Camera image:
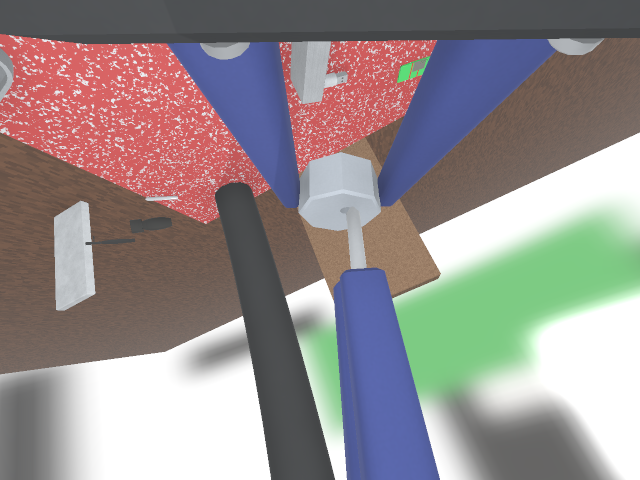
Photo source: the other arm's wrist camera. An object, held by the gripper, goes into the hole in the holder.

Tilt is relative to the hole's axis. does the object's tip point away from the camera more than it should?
yes
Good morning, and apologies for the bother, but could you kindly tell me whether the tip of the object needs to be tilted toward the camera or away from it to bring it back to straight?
Toward
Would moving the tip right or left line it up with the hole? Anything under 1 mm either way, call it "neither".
left
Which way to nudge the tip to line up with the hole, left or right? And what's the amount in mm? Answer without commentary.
left, 2 mm
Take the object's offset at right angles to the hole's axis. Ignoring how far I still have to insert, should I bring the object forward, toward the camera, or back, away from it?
I should bring it back.
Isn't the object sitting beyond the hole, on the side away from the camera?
No
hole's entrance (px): (346, 210)
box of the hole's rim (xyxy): [340, 207, 353, 213]
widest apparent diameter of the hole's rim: 14 px
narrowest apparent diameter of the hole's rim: 7 px
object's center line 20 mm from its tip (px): (357, 255)
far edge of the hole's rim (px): (347, 213)
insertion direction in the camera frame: [-0.02, -0.92, 0.39]
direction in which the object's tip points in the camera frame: [-0.01, -0.80, 0.60]
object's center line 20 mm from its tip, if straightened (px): (356, 262)
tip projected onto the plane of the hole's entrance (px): (352, 205)
